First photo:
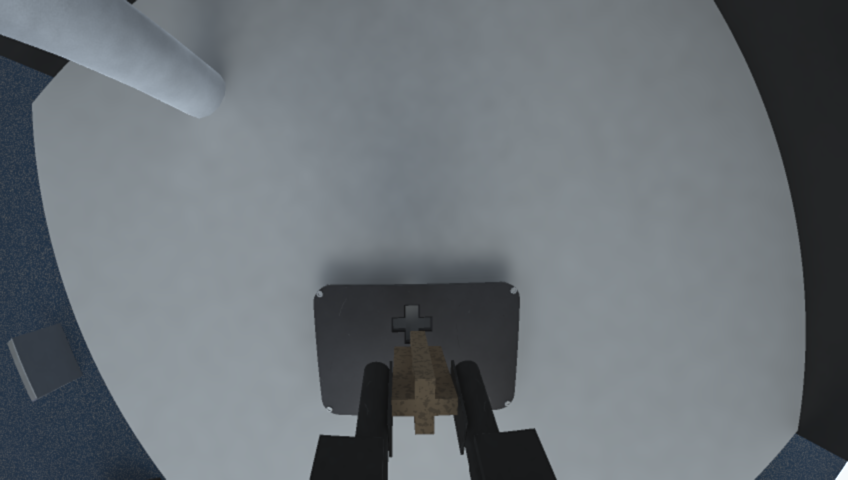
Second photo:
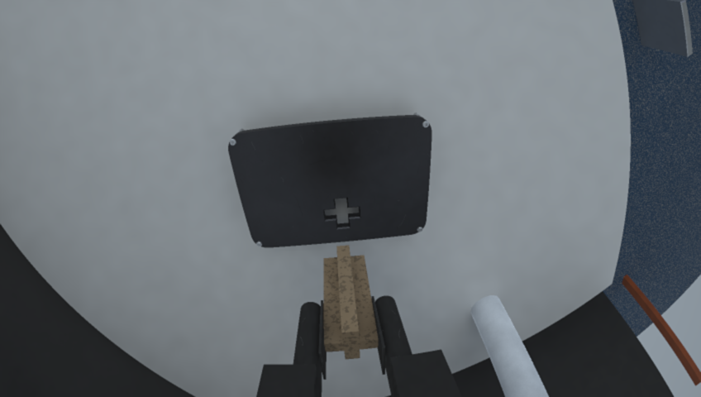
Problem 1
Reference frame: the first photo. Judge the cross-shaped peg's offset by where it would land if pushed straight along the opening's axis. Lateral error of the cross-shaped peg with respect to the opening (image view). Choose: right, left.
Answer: Right
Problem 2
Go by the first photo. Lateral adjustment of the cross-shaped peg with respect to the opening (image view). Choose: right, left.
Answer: Left
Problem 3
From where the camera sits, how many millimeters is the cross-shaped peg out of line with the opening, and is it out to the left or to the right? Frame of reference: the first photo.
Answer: 1.4 mm, to the right
